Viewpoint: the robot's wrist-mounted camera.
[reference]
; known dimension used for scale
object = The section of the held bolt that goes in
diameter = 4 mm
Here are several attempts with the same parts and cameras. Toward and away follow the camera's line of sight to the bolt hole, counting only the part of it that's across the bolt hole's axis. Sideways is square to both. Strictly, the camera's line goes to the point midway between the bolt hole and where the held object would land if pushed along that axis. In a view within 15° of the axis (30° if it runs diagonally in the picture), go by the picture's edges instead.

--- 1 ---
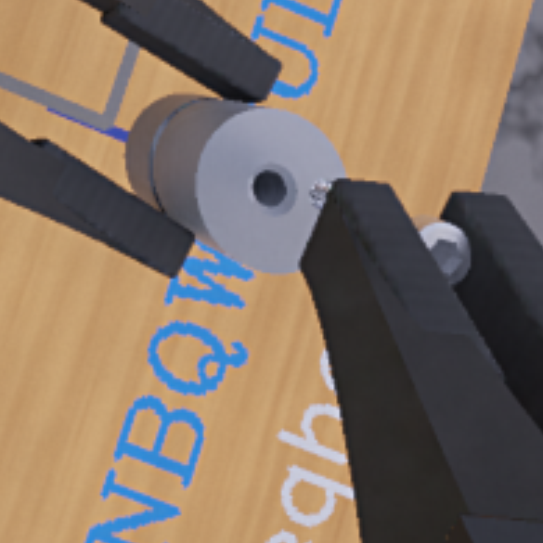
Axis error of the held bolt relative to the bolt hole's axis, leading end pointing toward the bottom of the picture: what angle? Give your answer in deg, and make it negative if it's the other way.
-5
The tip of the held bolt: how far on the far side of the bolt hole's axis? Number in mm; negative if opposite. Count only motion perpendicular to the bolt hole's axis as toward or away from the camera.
4.5
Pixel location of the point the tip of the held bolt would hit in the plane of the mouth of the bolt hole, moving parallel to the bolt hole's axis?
(309, 189)

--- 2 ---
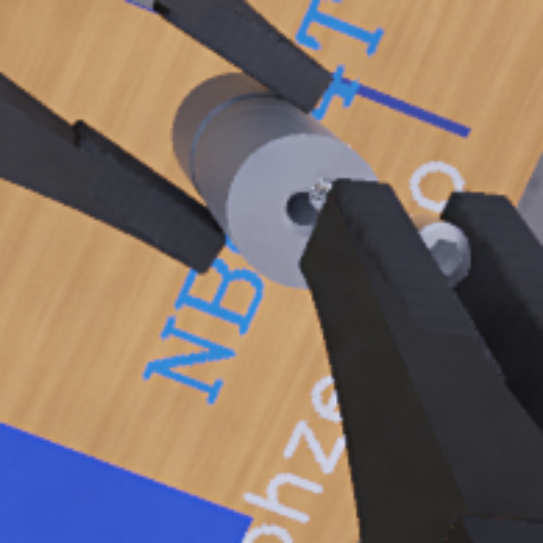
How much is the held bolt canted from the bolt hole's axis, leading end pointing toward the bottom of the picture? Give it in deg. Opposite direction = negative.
8
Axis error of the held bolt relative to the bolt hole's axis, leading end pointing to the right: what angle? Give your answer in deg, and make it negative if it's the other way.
-6
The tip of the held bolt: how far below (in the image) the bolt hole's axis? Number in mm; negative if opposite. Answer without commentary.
-3.9
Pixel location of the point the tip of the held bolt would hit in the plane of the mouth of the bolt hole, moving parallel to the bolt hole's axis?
(310, 180)

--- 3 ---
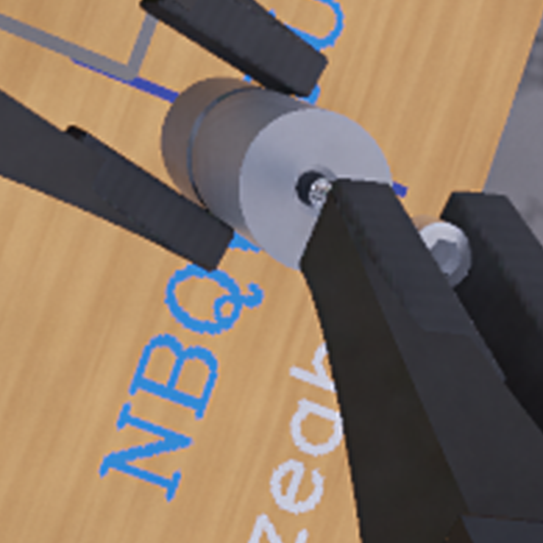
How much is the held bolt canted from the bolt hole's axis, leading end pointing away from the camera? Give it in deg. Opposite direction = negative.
0
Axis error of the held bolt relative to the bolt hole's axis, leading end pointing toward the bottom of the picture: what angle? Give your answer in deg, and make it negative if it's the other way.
0
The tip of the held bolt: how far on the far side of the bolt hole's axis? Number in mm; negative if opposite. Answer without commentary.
0.0
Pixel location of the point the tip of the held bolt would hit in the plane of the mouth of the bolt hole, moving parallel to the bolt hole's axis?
(316, 190)

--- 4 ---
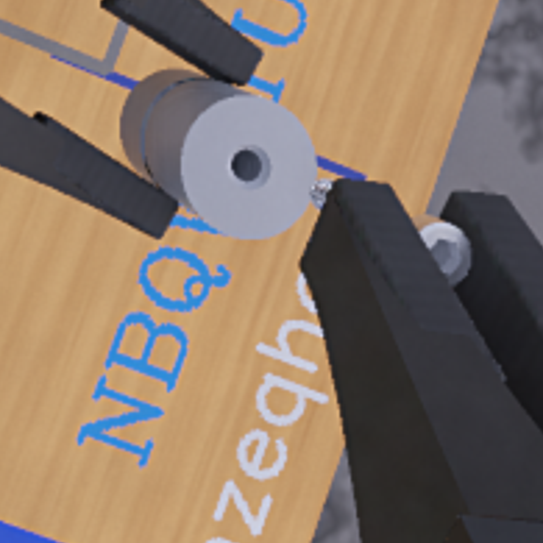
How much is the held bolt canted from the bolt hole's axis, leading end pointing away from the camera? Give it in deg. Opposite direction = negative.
0
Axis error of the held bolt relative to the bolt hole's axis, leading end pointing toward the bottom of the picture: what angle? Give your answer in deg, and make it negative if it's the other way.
0
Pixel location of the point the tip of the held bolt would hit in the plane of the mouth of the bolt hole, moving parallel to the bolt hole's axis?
(251, 157)
